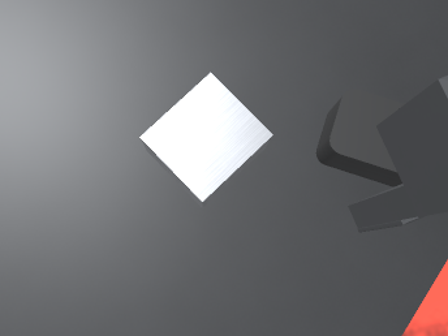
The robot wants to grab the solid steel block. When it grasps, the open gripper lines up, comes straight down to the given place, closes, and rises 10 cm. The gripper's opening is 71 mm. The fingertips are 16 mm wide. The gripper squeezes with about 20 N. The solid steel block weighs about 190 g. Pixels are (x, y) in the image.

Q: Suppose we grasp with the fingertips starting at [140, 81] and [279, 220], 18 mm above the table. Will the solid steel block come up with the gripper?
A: Yes.
